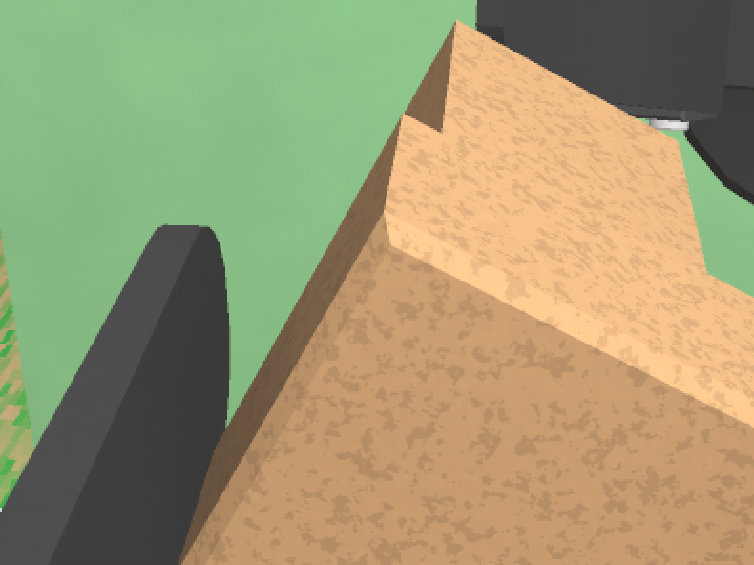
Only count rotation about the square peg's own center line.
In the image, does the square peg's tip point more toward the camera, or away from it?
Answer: away
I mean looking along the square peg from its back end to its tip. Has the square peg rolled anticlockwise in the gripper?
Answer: no
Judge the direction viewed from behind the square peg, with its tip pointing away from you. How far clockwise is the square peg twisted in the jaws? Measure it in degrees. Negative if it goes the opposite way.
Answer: 28
